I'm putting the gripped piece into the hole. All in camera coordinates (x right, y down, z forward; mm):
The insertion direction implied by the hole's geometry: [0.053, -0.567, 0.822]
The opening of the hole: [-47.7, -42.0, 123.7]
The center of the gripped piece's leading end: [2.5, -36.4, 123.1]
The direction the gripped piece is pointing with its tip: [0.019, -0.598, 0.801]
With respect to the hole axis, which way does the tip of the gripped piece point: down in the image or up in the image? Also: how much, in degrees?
Up, 2 deg
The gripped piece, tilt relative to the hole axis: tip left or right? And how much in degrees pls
Left, 2 deg
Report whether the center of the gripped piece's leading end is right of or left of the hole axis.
Right
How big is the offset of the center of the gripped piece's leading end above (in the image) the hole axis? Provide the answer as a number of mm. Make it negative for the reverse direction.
-4.2
